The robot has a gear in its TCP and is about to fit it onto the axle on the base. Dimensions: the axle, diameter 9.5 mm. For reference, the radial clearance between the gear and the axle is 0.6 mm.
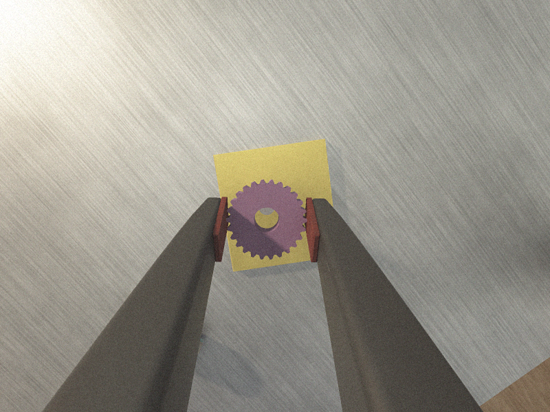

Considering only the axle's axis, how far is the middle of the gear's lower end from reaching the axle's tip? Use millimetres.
Hard to tell from nearly end-on: probably 39 to 60 mm. A side view would help.
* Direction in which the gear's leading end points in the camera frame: [-0.02, -0.10, 0.99]
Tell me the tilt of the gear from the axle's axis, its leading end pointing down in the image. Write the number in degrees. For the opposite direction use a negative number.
3
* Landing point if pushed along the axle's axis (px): (266, 203)
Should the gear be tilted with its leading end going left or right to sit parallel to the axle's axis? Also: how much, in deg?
0°
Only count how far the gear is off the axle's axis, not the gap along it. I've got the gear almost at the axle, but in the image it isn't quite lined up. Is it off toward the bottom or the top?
top
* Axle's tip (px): (266, 207)
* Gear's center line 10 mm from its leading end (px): (266, 219)
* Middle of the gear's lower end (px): (266, 216)
